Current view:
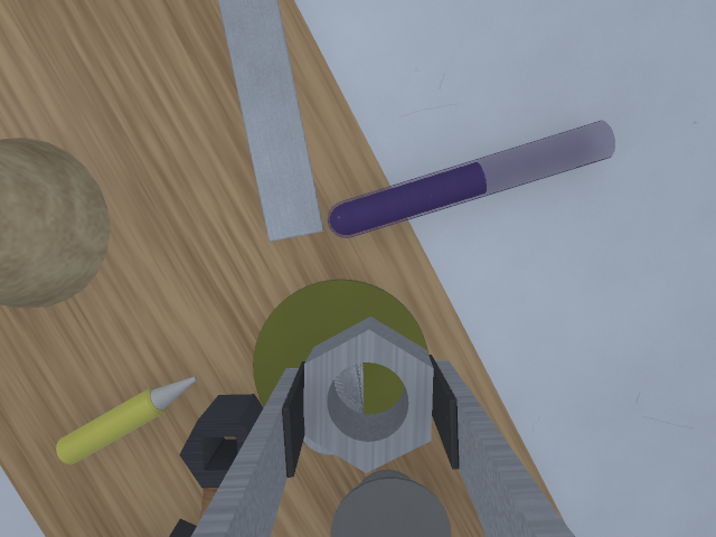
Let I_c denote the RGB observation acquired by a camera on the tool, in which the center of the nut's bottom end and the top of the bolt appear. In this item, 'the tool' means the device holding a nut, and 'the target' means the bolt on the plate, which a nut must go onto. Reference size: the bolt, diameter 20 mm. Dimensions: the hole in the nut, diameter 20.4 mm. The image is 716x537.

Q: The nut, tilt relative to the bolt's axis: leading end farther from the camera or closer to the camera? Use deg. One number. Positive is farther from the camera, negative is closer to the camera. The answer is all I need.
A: 0.2
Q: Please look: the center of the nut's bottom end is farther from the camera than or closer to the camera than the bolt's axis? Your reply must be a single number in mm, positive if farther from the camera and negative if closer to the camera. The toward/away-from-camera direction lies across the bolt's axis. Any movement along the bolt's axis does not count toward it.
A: -14.5
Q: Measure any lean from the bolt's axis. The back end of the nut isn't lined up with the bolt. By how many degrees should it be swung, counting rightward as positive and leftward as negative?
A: +2.8°
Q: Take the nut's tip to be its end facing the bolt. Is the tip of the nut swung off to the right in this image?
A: Yes.
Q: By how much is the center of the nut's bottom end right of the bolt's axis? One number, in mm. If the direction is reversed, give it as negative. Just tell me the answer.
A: 10.6
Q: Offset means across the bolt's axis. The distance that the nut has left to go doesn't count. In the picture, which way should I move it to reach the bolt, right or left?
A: left
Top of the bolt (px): (330, 424)
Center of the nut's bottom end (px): (369, 379)
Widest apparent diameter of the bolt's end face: 62 px
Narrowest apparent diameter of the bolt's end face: 59 px
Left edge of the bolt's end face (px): (299, 423)
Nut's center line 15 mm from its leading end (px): (367, 399)
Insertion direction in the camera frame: [0.00, -0.10, 1.00]
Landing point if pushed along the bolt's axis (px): (369, 378)
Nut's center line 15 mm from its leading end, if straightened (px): (370, 399)
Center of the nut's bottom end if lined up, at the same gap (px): (329, 426)
